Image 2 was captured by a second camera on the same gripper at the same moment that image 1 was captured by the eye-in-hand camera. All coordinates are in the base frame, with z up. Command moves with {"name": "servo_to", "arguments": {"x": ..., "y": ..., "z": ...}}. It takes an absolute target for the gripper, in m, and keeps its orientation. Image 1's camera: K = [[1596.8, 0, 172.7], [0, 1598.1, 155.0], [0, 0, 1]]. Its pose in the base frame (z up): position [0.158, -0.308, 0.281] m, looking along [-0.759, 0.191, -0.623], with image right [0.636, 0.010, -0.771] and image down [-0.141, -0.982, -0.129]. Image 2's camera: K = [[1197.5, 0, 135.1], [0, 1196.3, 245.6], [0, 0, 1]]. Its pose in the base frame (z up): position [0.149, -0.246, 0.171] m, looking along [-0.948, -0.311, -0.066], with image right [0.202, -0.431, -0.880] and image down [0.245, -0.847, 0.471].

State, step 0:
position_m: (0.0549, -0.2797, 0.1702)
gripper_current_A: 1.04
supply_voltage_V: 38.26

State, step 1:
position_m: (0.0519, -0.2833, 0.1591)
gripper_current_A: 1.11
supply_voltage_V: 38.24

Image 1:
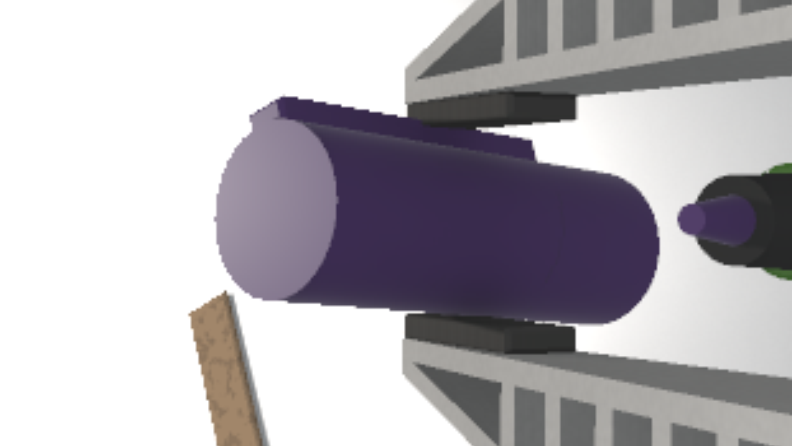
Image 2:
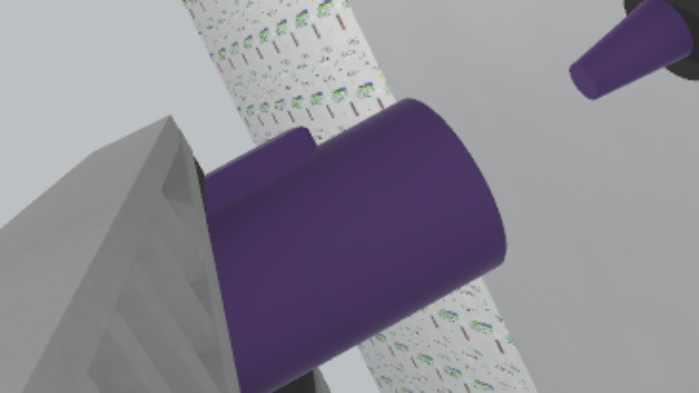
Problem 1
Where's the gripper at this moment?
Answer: (0.0519, -0.2833, 0.1591)
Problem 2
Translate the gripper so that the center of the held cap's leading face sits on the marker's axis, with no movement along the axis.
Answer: {"name": "servo_to", "arguments": {"x": 0.0562, "y": -0.2805, "z": 0.1594}}
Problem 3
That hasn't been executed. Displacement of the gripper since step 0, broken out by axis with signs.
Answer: (-0.0030, -0.0036, -0.0111)
